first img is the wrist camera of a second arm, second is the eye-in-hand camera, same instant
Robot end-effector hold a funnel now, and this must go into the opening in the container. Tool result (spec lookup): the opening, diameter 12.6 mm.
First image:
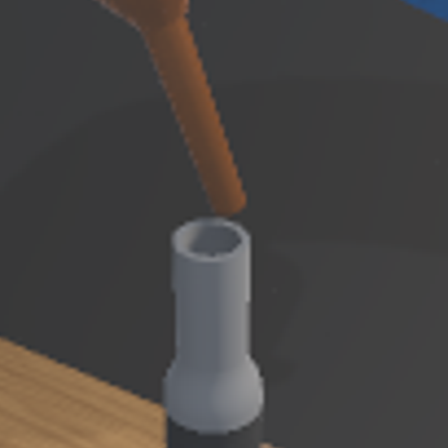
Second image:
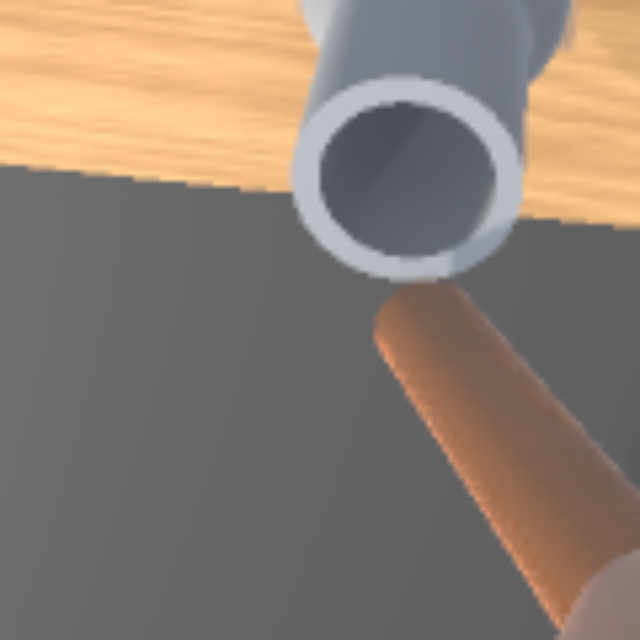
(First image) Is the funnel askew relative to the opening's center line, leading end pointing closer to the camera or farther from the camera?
closer

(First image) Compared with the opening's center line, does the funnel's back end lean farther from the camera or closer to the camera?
farther

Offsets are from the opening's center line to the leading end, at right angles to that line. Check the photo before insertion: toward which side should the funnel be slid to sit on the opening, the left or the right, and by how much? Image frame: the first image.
The left, 4.2 mm

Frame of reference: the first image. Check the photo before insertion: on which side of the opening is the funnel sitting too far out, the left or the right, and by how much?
The right, 4.2 mm

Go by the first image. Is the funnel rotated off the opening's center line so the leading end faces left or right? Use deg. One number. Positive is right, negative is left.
19.5

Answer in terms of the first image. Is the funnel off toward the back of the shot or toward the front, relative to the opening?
Toward the back
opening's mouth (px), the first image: (211, 239)
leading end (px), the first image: (230, 207)
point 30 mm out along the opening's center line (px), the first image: (209, 105)
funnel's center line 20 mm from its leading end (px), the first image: (198, 120)
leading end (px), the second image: (424, 324)
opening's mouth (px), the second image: (408, 181)
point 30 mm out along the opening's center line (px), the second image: (377, 388)
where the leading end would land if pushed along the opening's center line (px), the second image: (425, 314)
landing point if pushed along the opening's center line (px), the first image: (230, 214)
